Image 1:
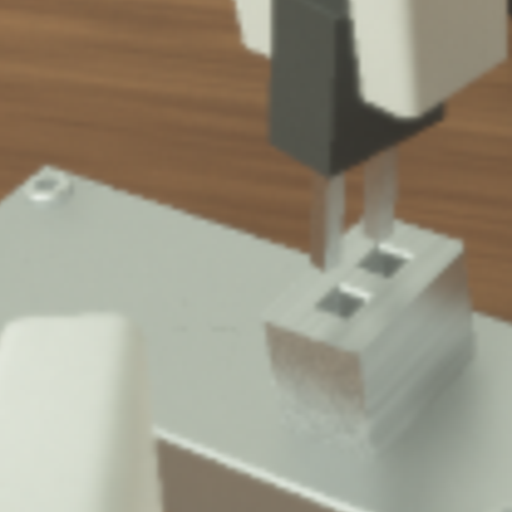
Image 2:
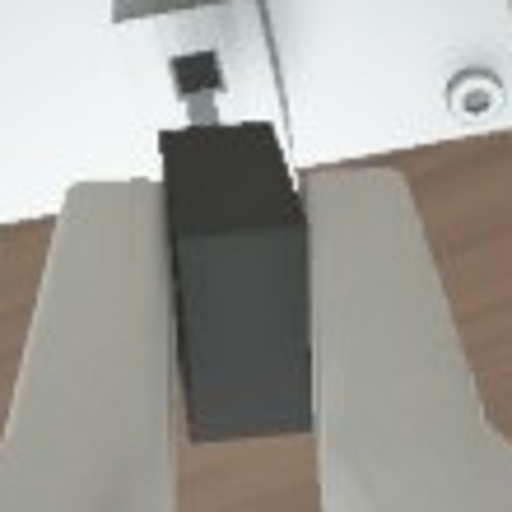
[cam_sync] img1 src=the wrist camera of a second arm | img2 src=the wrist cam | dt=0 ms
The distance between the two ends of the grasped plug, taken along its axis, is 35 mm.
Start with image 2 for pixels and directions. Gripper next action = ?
Swing the grasped plug's tail end 5 deg to the left and 8 deg further from the camera, pivoting on its leading end. Roll it 10 deg anticlockwise, as seen from its tail end. Shift the grasped plug 0.7 mm nearer to the camera. Then slide it straight in.
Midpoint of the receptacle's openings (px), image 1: x=364, y=280
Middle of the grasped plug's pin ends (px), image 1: x=351, y=249
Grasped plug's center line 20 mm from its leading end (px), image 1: x=359, y=94
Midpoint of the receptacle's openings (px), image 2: x=206, y=113
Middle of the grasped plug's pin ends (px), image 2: x=202, y=147
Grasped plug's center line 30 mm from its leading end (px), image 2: x=240, y=308
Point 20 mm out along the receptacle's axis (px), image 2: x=208, y=236
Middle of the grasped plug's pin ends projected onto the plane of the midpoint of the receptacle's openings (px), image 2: x=202, y=120
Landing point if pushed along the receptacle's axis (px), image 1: x=356, y=282

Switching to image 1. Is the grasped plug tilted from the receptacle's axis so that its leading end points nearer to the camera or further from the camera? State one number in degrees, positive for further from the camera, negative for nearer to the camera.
-1
